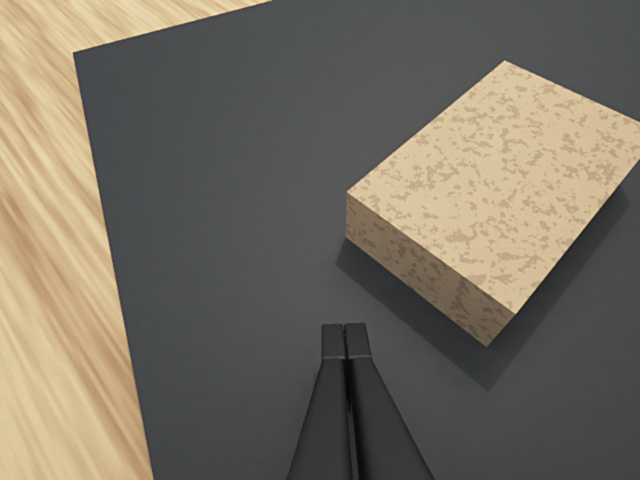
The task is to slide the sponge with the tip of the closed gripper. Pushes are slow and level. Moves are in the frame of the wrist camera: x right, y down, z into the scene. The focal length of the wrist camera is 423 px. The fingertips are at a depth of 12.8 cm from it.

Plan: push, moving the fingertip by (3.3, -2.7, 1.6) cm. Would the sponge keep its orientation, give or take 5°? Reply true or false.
true

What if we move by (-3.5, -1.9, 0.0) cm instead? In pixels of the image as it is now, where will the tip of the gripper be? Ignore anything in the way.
(228, 286)
